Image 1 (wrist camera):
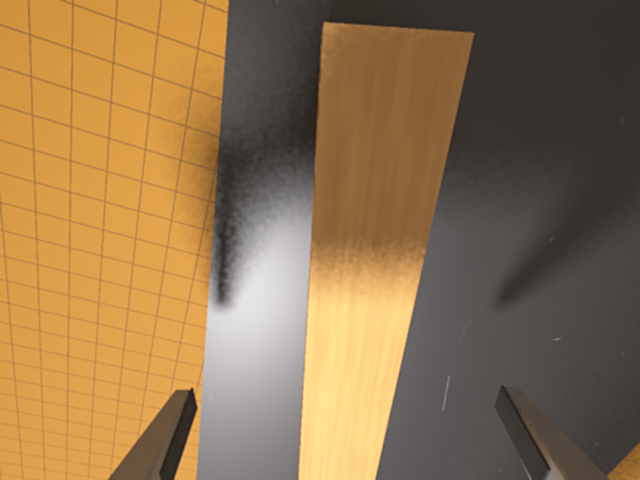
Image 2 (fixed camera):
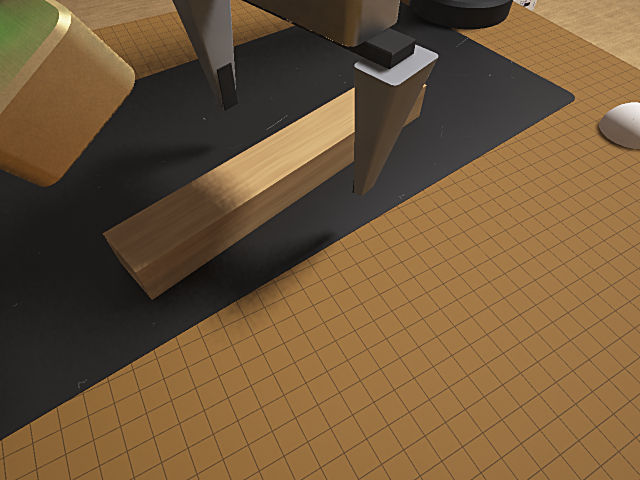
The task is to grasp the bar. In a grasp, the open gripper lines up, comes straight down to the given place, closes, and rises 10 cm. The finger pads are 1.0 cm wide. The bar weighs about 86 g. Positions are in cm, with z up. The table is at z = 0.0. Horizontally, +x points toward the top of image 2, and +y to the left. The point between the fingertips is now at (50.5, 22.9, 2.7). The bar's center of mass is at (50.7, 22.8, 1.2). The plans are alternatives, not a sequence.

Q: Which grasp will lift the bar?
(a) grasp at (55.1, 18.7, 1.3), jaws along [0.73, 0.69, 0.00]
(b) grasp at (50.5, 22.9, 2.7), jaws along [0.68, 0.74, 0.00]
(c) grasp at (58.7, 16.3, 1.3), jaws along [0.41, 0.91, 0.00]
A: (a)

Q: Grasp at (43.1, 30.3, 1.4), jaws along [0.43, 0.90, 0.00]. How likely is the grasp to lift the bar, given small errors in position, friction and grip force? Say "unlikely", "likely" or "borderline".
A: unlikely

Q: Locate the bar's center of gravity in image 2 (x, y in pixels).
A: (291, 163)

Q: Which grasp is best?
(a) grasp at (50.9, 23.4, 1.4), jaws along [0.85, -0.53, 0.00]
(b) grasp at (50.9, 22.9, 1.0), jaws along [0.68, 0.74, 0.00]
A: (b)

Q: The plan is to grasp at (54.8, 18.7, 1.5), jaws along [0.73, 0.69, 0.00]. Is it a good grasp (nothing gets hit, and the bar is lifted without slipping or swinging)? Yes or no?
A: Yes

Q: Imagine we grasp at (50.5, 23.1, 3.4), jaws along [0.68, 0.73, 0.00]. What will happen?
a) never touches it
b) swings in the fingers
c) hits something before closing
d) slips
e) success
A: a

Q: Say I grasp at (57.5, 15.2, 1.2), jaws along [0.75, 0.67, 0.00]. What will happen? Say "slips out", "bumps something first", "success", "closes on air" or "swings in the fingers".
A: success

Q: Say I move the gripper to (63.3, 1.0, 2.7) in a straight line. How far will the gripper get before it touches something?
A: All the way

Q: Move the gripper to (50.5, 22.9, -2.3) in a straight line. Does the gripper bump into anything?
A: Yes.
